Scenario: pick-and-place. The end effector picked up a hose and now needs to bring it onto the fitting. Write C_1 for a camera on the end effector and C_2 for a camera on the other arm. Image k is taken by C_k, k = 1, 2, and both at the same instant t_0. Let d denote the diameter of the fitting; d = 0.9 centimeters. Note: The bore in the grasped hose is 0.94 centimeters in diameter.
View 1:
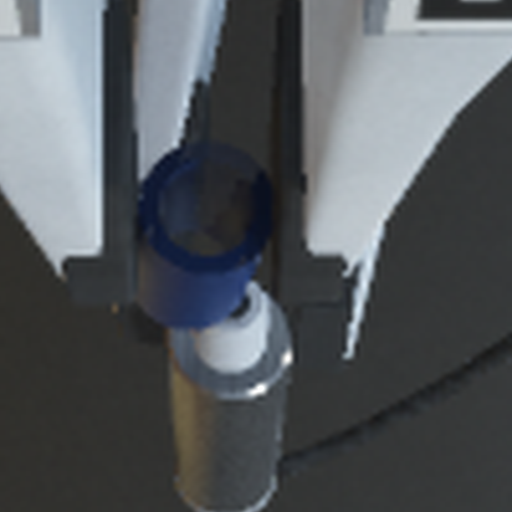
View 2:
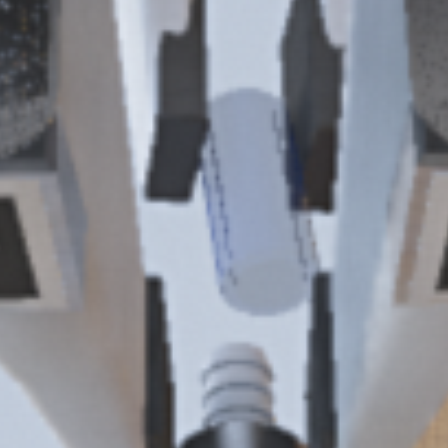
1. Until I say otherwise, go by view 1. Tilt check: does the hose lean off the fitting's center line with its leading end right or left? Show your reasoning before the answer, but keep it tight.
Leading end at (188, 272)
20 mm back along its center line: (201, 229)
If it were straight, that would be at (186, 204)
The difference has a component of 15.0 px right
At about 9.98 px/mm, that's 15.0 / 9.98 = 1.5 mm
Its tail end leans asin(1.5 / 20) = 4° that way, so its leading end points left
So: Left

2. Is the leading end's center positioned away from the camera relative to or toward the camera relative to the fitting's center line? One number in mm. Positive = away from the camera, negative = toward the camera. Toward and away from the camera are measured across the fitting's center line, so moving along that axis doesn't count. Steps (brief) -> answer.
View 1: leading end at (188, 272), fitting at (231, 302)
View 2: leading end at (270, 284), fitting at (236, 357)
Let g be the gap along the axis, d the offset away from view 1's camera, and s the offset to the right in view 1
s ≈ -4.8 mm
In view 1 it looks 3.1 mm out along the axis: 0.33 g + 0.94 d + 0.03 s = 3.1
In view 2 it looks 9.1 mm out along the axis: 0.86 g + 0.51 d + 0.09 s = 9.1
Solving: g = 11.4 mm, d = -0.6 mm
So: -0.6

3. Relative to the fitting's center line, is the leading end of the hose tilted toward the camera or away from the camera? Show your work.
If it were straight, the hose would be seen about 20° from end-on
It's seen about 13° from end-on
Its tail end leans 20 - 13 = 7° toward the camera, so its leading end points away from the camera
So: Away
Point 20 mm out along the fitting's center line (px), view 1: (233, 240)
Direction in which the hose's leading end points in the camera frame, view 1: [-0.05, 0.23, 0.97]
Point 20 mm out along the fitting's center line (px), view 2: (231, 223)
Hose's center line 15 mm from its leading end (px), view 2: (255, 198)
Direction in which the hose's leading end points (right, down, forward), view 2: [0.13, 0.82, -0.56]
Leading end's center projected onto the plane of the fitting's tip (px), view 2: (274, 360)
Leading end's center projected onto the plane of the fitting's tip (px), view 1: (189, 306)

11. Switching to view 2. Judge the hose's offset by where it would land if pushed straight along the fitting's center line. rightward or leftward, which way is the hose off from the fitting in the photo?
rightward

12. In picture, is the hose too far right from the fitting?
Yes
